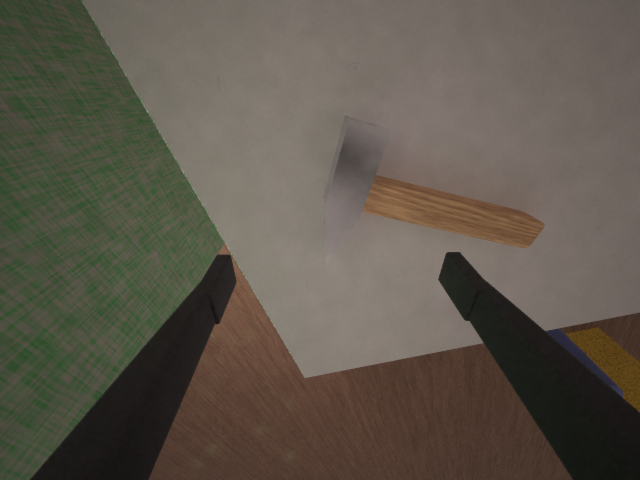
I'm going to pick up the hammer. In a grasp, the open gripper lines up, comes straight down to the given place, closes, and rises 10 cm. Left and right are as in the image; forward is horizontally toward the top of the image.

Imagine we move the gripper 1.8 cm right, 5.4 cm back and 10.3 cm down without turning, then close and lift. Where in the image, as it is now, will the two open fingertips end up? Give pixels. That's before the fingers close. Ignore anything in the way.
(293, 248) and (401, 247)

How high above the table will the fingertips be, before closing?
0.5 cm

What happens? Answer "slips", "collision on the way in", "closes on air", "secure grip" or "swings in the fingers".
swings in the fingers
